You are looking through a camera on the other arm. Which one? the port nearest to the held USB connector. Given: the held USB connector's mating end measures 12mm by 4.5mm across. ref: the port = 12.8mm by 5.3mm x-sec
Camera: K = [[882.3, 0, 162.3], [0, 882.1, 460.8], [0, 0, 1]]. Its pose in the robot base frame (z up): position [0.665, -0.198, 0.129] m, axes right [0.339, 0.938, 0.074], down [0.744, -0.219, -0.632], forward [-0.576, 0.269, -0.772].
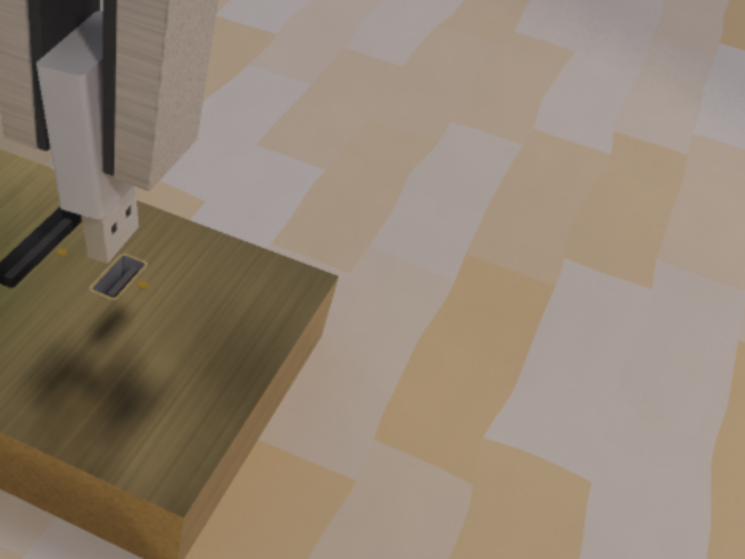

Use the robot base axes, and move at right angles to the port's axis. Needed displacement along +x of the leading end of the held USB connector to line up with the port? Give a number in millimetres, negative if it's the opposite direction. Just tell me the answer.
-2.1
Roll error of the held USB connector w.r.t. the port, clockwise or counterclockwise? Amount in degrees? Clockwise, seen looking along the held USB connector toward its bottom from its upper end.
0 degrees
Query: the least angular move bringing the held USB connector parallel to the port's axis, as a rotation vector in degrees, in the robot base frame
[-7, 1, 0]
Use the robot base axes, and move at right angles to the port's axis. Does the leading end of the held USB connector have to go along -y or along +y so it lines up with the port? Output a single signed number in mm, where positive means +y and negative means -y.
2.1
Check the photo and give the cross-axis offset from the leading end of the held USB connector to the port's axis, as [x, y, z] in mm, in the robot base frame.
[-2.1, 2.1, 0.0]
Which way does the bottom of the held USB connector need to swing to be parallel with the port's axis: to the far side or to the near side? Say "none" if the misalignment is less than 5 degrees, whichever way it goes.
none
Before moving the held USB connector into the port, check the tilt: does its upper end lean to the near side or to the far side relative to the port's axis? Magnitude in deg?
Near side, 1 degree
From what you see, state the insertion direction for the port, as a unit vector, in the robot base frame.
[0.00, 0.00, -1.00]
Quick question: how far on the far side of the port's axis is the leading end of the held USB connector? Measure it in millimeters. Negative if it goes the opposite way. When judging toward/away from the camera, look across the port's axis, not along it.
-2.7
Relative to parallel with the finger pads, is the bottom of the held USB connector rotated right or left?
Right
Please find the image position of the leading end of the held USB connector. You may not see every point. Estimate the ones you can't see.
(113, 242)
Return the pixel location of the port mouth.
(119, 276)
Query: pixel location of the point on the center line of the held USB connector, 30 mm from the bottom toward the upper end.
(95, 90)
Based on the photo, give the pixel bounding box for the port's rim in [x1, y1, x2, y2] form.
[91, 254, 146, 298]
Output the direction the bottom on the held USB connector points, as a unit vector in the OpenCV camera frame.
[0.05, 0.62, 0.78]
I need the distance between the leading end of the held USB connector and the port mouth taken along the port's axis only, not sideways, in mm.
10.1 mm
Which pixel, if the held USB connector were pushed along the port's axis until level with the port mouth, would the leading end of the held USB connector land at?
(112, 284)
